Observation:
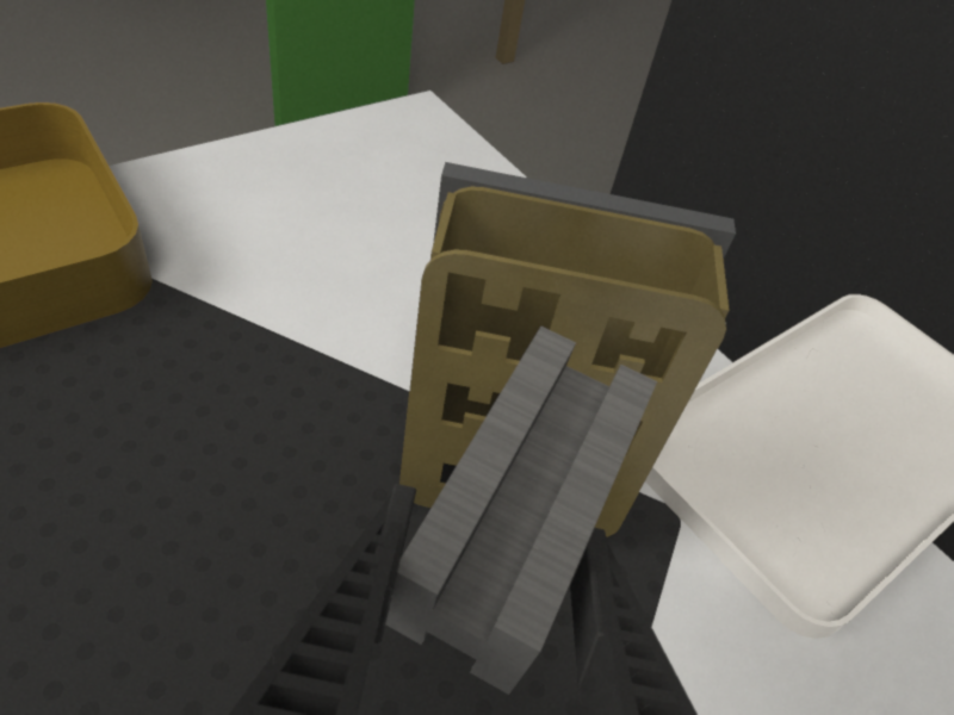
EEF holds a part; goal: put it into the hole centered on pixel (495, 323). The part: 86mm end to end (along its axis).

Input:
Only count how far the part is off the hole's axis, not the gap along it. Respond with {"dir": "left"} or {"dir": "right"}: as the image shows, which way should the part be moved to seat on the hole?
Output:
{"dir": "left"}
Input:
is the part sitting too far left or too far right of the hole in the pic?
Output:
too far right
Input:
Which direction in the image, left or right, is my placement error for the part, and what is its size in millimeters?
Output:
Right, 30.9 mm
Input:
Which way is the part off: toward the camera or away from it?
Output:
Toward the camera, 10.8 mm.
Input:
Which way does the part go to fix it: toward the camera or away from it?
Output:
Away from the camera, 10.8 mm.
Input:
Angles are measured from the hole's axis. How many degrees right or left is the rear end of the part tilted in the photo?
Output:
18° left.
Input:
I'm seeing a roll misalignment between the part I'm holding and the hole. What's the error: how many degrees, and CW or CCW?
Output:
2° CW
